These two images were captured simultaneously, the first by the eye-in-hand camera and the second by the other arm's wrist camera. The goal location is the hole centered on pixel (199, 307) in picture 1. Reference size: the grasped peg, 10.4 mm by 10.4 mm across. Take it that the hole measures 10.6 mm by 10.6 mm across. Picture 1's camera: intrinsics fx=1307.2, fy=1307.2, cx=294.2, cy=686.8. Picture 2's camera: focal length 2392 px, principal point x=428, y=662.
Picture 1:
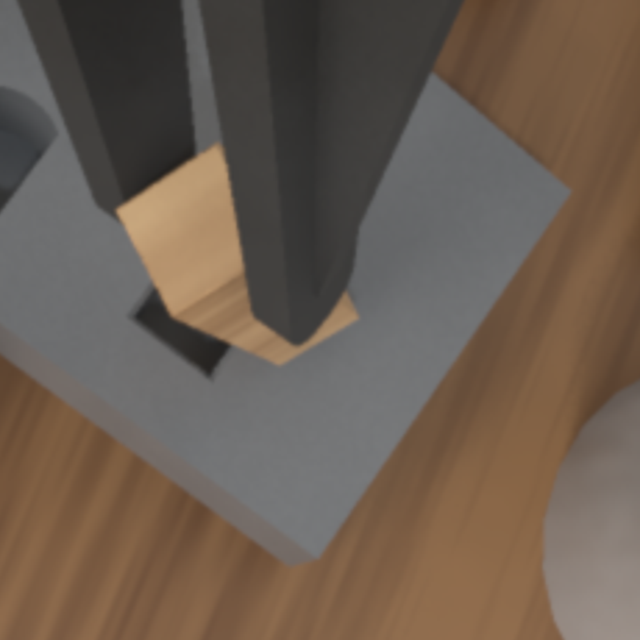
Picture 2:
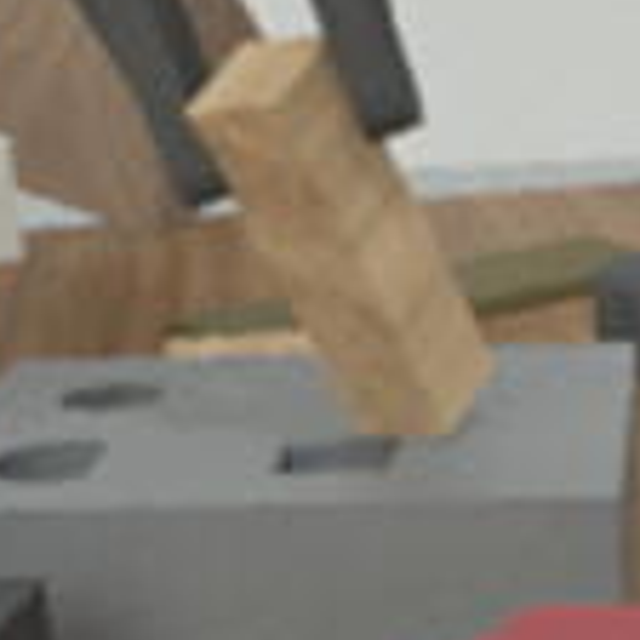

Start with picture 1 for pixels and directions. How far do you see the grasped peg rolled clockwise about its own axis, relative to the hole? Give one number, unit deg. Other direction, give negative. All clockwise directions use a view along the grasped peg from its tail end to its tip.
26.5
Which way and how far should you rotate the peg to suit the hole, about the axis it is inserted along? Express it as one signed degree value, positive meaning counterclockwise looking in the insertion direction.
+26.5°
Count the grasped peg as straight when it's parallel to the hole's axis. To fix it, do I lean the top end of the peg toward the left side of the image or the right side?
Right side
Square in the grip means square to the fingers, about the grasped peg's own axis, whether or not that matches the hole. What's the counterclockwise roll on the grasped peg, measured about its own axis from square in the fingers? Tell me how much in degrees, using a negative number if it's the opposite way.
-26.5
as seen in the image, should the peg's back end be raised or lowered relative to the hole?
it should be raised.
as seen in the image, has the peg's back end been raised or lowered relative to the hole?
it's been lowered.
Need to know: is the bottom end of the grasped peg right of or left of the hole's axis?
right
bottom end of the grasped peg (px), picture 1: x=298, y=301
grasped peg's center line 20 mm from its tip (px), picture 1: x=250, y=268
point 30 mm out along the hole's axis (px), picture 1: x=249, y=223
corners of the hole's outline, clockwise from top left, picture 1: x=188, y=240, x=264, y=300, x=211, y=374, x=133, y=315
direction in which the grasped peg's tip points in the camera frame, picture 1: [0.24, -0.13, 0.96]
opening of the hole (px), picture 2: x=335, y=454
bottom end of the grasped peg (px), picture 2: x=429, y=402
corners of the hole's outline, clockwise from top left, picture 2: x=289, y=439, x=397, y=436, x=384, y=469, x=271, y=472
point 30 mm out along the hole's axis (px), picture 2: x=311, y=135
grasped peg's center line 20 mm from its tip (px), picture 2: x=343, y=236
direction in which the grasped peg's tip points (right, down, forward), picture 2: [0.39, 0.70, 0.60]
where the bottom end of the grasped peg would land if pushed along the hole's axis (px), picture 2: x=430, y=432
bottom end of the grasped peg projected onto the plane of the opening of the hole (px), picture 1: x=292, y=307
